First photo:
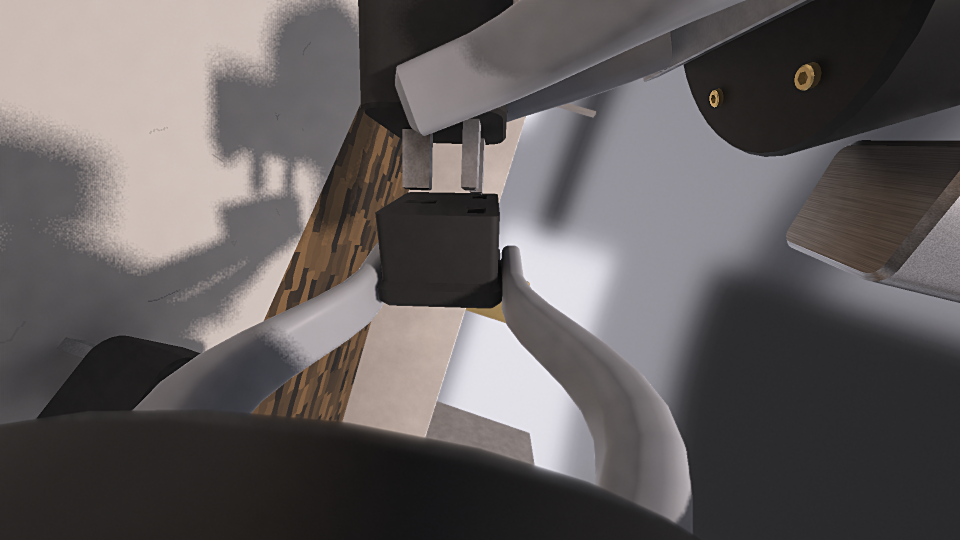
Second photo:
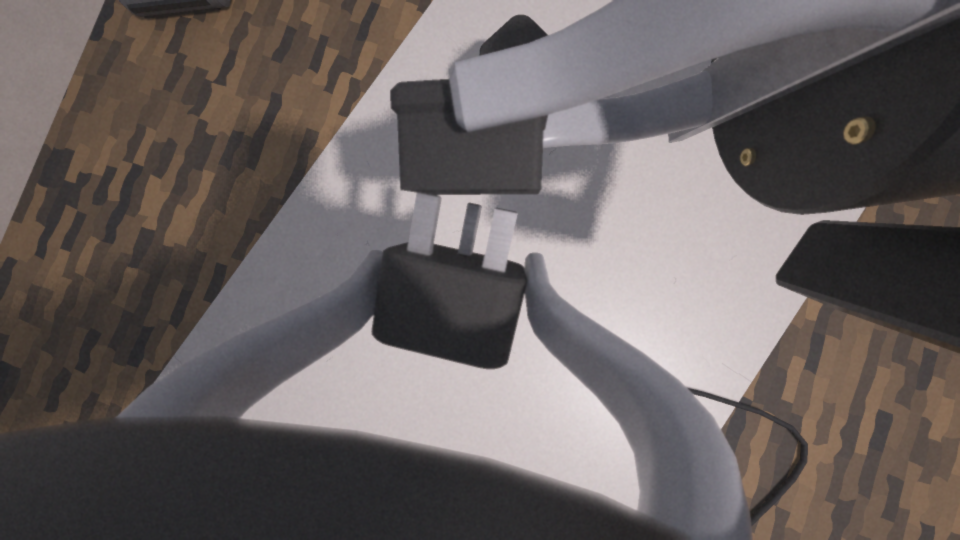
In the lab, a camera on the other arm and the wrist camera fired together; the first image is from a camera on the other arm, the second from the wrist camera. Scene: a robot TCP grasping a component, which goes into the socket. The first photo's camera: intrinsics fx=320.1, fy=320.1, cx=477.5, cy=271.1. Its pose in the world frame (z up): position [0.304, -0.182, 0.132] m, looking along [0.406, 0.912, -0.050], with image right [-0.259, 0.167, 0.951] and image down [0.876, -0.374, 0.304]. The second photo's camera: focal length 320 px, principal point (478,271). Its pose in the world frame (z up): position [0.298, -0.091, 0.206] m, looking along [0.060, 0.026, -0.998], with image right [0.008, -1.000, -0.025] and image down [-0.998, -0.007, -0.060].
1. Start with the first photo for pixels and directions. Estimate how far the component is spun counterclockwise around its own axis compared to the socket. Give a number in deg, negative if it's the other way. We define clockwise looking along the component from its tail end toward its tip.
-2
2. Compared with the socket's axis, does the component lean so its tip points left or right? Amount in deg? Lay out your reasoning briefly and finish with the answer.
Tip at (442,190)
30 mm back along its center line: (444,81)
If it were straight, that would be at (438,75)
The difference has a component of 5.8 px right
At about 3.67 px/mm, that's 5.8 / 3.67 = 1.6 mm
Its tail end leans asin(1.6 / 30) = 3° that way, so its tip points left
=> Left, 3°
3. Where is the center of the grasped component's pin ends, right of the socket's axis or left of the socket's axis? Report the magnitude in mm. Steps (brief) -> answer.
Tip at (442,190), socket at (445,202)
Gap along the axis ≈ 3.0 mm
Pushed straight in, it lands at (442,201)
Its miss has a component of 3.6 px left
Scale that way ≈ 3.32 px/mm
Offset = 3.6 / 3.32 = 1.1 mm
=> Left, 1.1 mm
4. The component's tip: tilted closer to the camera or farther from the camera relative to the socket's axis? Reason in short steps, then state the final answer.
If it were straight, the component would be seen about 82° from end-on
It's seen about 93° from end-on
Its tail end leans 93 - 82 = 11° farther from the camera, so its tip points closer to the camera
=> Closer
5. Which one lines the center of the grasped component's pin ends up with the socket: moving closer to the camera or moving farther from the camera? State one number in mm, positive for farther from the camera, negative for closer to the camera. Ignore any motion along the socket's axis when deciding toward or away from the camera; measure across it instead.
-1.8
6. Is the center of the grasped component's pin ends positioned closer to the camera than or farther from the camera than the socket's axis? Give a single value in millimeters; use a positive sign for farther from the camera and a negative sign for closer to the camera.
1.8
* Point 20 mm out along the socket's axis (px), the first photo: (444,129)
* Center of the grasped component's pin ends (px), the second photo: (472,202)
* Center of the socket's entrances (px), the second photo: (476,192)
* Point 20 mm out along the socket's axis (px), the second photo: (476,258)
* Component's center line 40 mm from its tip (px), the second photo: (448,323)
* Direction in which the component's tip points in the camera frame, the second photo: [0.20, -0.96, -0.19]
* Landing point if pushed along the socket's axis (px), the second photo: (472,192)
